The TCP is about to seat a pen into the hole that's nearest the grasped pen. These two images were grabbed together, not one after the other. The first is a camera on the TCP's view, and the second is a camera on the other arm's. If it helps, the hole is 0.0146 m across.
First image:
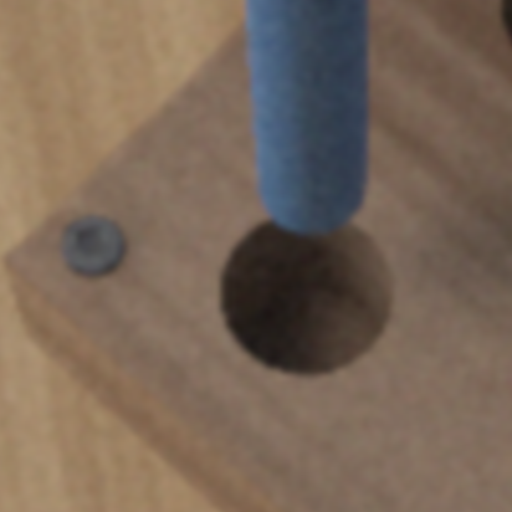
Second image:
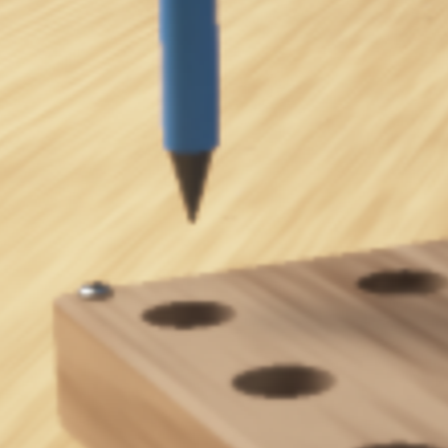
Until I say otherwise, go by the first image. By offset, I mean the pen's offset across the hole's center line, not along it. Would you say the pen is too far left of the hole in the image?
No
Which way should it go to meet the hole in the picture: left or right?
Left
